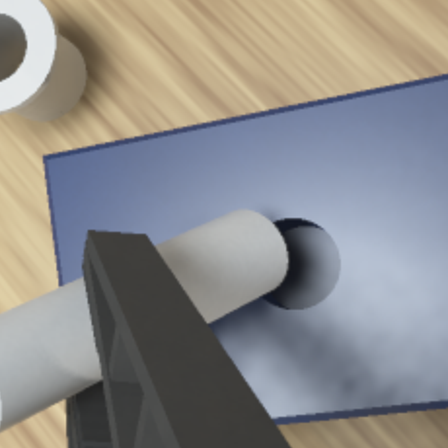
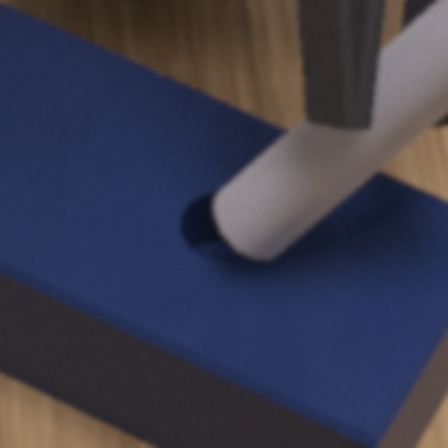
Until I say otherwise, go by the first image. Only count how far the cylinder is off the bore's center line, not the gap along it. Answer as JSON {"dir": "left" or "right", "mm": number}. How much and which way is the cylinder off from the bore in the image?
{"dir": "left", "mm": 4}
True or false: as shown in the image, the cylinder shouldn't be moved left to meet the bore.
True
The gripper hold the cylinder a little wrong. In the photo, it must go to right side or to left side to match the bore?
Right side
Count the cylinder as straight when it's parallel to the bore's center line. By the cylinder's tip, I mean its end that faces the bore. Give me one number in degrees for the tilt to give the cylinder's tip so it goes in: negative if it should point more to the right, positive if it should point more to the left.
+26°
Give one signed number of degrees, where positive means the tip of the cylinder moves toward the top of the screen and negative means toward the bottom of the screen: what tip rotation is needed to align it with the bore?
-20
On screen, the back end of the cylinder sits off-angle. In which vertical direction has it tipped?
Down
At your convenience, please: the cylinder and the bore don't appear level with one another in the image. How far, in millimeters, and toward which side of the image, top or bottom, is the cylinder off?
Toward the top, 2 mm
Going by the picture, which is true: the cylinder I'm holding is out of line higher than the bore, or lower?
higher
